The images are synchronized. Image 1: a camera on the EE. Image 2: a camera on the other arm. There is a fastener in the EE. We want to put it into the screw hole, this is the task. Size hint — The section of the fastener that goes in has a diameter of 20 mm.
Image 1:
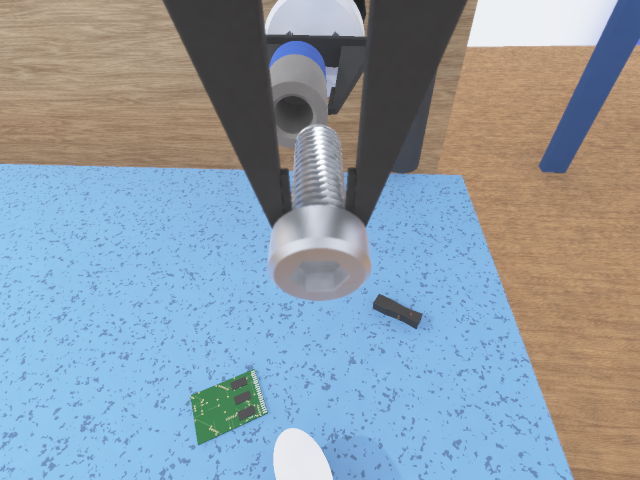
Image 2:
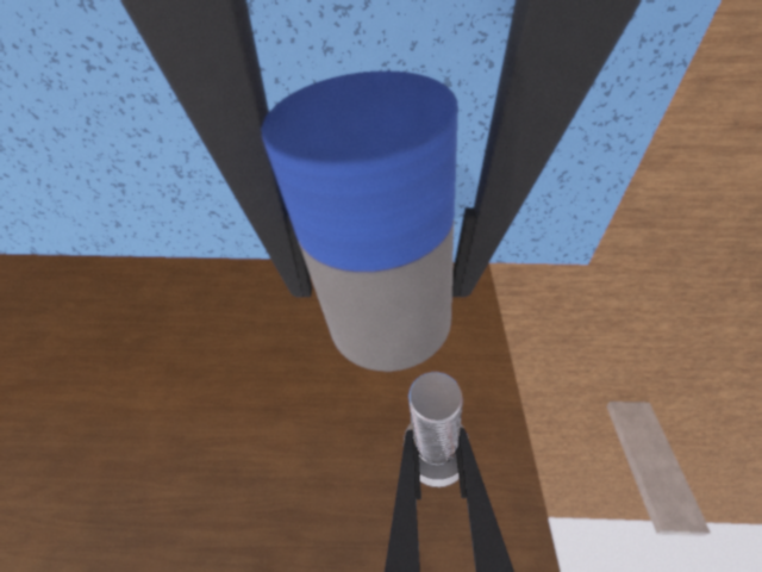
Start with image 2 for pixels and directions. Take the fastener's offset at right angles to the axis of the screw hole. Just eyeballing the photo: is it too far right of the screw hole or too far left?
It's too far right.
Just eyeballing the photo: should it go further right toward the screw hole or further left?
It should go further left.
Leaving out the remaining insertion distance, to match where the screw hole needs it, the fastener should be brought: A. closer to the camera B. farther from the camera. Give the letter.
B
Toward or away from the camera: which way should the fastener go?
Away from the camera
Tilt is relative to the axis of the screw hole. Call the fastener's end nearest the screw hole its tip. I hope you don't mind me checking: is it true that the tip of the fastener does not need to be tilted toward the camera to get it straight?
Yes
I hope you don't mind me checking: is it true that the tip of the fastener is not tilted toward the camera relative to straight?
No
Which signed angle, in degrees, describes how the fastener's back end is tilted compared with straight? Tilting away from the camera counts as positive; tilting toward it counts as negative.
+2.9°
